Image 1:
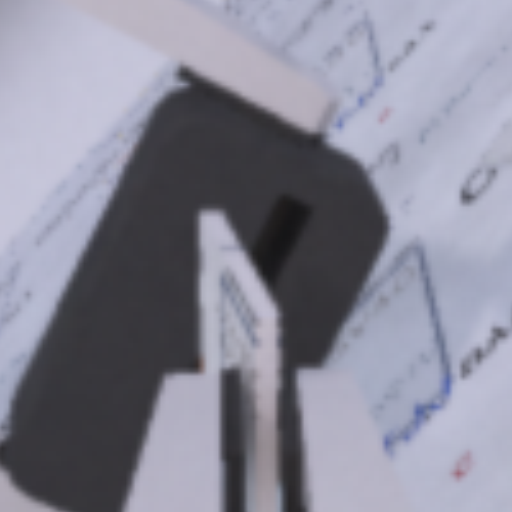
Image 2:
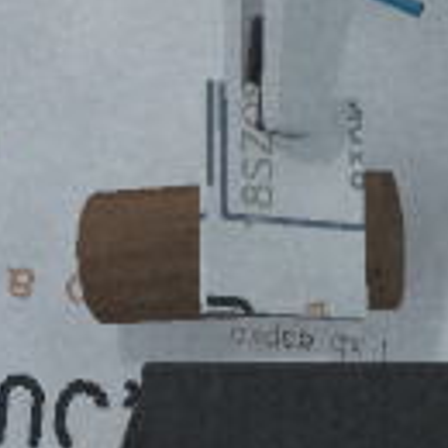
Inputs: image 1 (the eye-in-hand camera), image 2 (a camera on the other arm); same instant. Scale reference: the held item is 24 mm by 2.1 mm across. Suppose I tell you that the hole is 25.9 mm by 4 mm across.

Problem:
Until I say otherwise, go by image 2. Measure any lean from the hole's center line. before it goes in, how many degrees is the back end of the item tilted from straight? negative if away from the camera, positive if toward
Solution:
-6°
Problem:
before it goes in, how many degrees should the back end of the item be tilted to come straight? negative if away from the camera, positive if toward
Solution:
+6°
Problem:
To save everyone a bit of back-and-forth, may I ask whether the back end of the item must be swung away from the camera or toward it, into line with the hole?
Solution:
Toward
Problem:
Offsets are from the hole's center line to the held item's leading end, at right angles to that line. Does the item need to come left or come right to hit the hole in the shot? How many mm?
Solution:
Left, 1.4 mm
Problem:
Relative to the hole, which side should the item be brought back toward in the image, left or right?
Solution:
Left
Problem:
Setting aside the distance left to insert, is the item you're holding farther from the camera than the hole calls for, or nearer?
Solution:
Nearer
